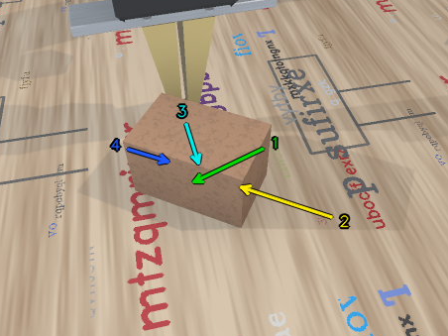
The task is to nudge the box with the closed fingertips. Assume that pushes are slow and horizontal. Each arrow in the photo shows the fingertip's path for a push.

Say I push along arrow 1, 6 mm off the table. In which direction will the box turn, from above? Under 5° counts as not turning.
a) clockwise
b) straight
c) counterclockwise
a
